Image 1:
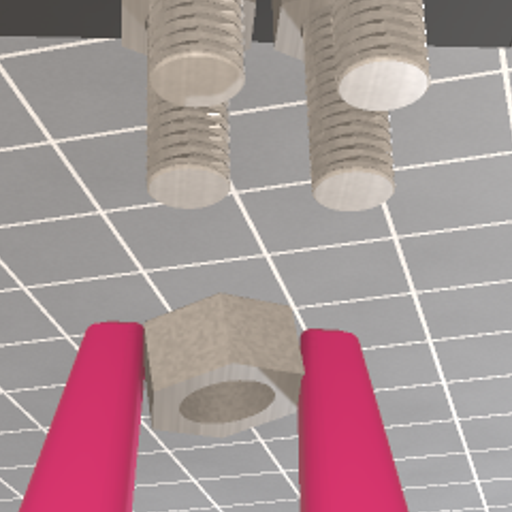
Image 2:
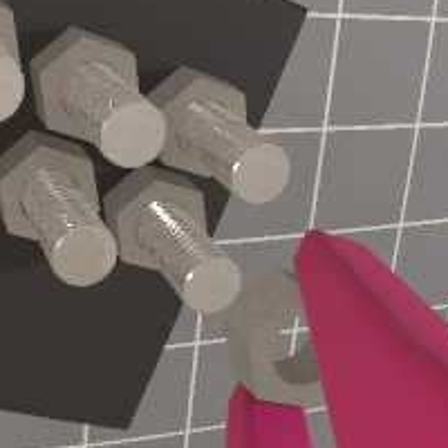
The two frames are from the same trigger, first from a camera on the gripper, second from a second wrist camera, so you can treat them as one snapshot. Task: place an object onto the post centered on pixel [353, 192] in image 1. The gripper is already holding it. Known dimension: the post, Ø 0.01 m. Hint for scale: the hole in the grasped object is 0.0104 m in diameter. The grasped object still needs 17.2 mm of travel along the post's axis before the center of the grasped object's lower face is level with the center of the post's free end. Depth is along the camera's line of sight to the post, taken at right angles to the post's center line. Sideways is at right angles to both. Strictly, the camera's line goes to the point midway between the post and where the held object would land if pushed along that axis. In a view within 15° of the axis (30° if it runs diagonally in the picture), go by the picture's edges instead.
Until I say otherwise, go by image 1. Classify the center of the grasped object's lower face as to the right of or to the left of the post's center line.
Left
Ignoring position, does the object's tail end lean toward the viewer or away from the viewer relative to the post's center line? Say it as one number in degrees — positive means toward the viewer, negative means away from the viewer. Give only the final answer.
3
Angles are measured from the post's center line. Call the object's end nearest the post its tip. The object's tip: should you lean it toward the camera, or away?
toward
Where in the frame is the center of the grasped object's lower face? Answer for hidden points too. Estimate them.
(215, 332)
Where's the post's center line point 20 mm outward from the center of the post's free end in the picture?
(364, 351)
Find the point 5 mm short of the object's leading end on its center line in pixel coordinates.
(222, 373)
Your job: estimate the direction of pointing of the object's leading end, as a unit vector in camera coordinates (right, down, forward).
[-0.16, -0.84, 0.52]
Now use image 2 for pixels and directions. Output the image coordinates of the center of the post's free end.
(261, 175)
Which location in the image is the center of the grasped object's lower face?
(279, 326)
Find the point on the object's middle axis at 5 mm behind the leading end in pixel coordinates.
(296, 339)
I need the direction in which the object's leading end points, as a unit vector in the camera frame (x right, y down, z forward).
[-0.37, -0.09, 0.92]
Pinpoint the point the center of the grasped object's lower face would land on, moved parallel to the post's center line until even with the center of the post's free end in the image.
(230, 272)
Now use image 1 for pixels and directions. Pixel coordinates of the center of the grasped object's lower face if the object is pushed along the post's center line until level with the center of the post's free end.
(213, 197)
